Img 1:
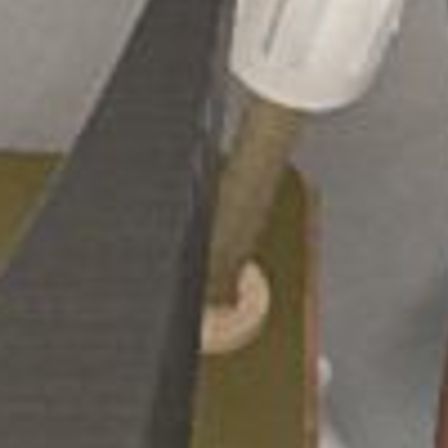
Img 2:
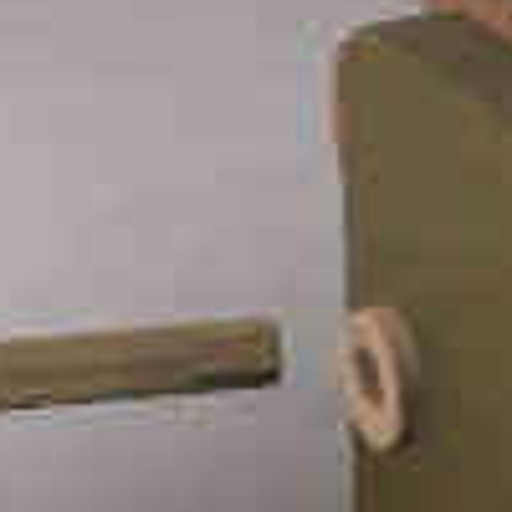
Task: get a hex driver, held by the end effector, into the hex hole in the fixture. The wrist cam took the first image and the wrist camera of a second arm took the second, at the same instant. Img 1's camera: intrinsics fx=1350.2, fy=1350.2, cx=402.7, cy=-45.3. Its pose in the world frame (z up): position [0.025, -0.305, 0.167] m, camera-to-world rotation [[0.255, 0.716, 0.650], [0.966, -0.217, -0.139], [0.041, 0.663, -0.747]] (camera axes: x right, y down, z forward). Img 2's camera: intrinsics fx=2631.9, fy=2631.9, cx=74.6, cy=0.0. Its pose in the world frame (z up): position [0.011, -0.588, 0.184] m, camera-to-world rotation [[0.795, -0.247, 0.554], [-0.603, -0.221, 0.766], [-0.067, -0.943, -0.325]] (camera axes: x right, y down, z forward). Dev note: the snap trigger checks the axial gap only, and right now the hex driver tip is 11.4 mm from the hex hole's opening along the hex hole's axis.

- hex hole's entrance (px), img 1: [215, 293]
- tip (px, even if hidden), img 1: [210, 287]
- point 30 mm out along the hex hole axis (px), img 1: [210, 177]
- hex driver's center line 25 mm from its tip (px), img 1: [246, 190]
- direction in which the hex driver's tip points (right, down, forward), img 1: [-0.30, 0.71, 0.63]
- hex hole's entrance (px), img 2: [367, 381]
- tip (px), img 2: [277, 350]
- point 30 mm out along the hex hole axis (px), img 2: [131, 434]
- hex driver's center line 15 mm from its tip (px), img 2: [150, 362]
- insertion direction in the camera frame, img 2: [0.95, -0.16, 0.28]
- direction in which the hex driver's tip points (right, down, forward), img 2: [0.99, -0.08, 0.07]
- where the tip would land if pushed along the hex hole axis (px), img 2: [365, 331]
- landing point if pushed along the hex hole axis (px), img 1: [212, 329]
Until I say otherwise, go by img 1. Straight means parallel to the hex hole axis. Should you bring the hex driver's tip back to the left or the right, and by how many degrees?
The right, 13.4°
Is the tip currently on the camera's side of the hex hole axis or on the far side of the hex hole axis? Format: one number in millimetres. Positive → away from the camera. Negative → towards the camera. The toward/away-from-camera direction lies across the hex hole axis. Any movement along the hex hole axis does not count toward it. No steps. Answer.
-6.7
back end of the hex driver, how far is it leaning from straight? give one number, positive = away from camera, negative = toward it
-2.1°
